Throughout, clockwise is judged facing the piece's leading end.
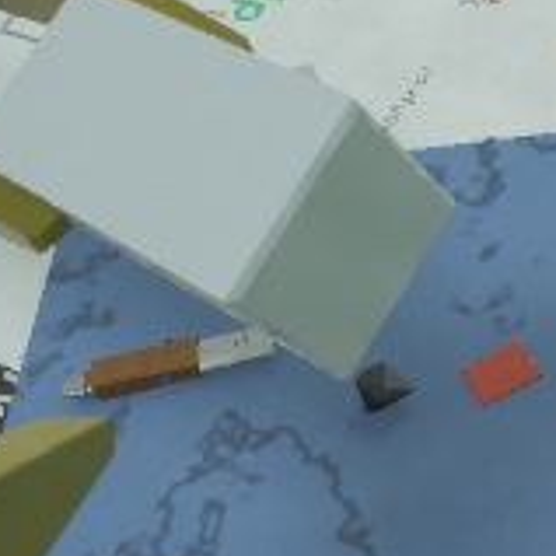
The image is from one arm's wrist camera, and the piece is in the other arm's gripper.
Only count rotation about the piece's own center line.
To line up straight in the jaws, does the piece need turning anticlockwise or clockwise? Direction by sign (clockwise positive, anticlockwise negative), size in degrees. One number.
17
